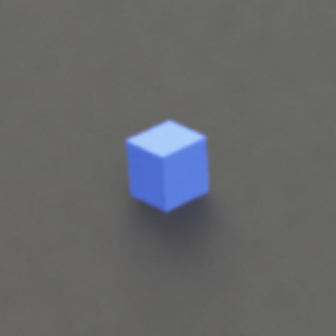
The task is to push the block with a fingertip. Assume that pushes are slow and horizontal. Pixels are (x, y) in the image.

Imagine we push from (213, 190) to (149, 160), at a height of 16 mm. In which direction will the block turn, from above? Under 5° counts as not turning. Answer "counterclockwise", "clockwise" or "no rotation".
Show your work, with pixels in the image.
In the image, it goes mostly left.
The center of mass is at (167, 166). Projected to the push's height, it's at (167, 157).
The push's line passes below the center of mass.
Pushing left, below the center of mass, turns it clockwise.
Answer: clockwise
